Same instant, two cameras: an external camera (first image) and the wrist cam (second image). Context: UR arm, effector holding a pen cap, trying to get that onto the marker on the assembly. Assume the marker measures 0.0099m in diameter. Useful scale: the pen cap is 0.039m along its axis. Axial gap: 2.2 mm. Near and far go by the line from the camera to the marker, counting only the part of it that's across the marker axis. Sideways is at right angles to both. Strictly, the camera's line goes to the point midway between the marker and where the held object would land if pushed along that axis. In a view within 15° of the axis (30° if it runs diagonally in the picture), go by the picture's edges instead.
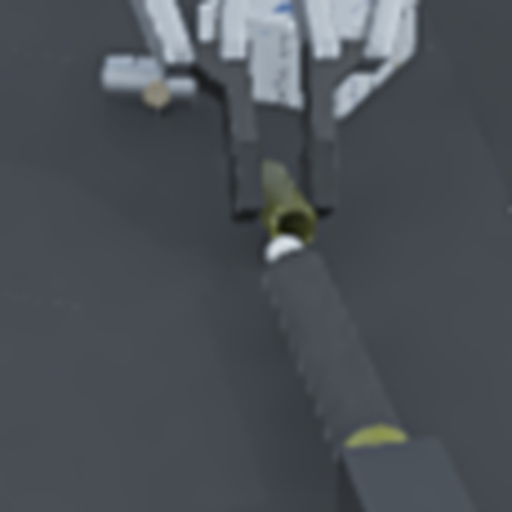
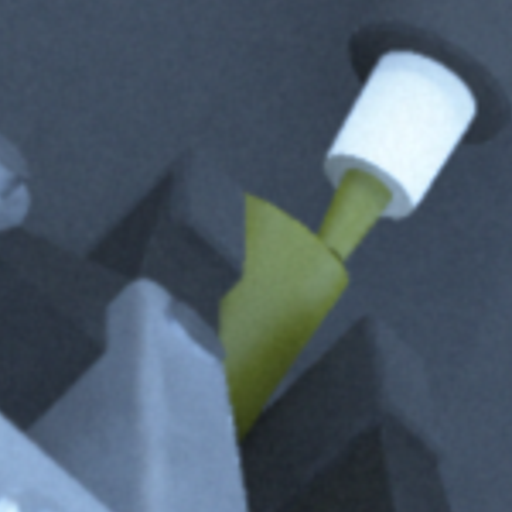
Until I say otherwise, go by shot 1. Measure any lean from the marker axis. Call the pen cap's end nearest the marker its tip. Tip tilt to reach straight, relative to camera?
8° away from the camera.
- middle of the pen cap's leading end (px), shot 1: (293, 227)
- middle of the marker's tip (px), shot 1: (278, 239)
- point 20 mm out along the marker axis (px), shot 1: (263, 205)
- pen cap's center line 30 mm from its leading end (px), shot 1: (272, 192)
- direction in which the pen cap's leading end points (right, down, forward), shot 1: [0.18, 0.23, -0.96]
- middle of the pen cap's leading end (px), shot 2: (284, 237)
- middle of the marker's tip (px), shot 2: (327, 254)
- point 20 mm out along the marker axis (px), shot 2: (212, 446)
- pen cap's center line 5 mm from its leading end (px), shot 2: (251, 284)
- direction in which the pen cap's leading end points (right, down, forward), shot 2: [0.56, -0.77, 0.31]
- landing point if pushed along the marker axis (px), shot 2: (296, 216)
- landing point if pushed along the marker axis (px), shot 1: (295, 231)
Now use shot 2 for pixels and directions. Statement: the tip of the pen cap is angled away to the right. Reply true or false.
true
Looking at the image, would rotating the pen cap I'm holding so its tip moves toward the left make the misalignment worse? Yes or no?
No
